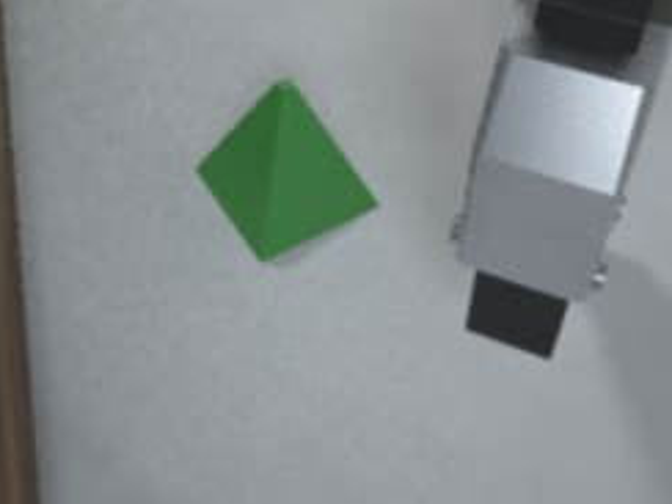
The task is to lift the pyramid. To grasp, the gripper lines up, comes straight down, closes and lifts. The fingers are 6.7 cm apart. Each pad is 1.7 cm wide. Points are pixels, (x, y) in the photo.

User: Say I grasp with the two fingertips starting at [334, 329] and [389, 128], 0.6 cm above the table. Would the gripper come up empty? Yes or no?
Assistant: Yes
